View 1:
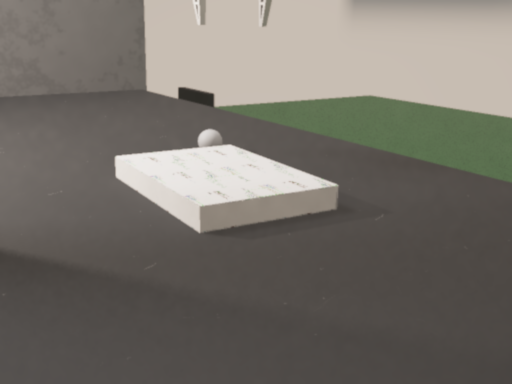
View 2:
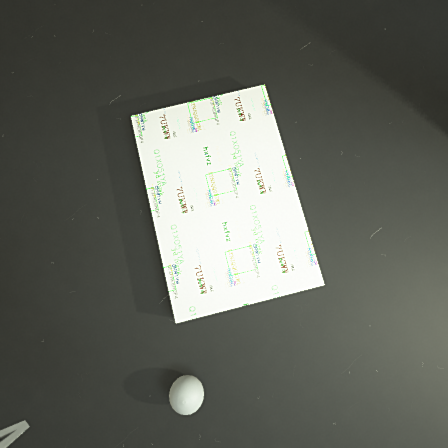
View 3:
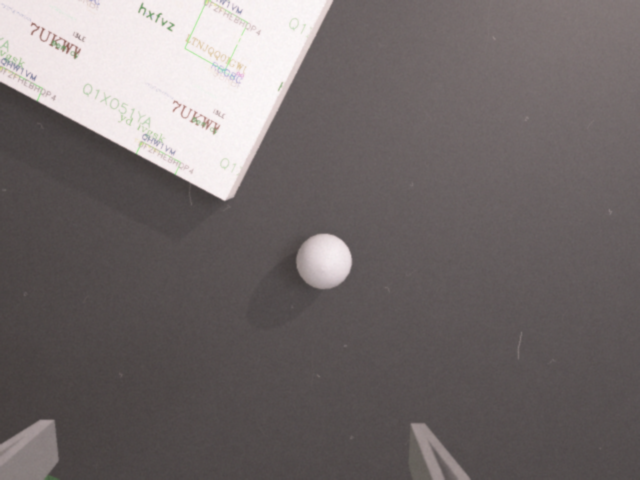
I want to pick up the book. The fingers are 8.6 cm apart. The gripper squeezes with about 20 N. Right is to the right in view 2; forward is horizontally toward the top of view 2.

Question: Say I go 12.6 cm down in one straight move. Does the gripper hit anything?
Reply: No.
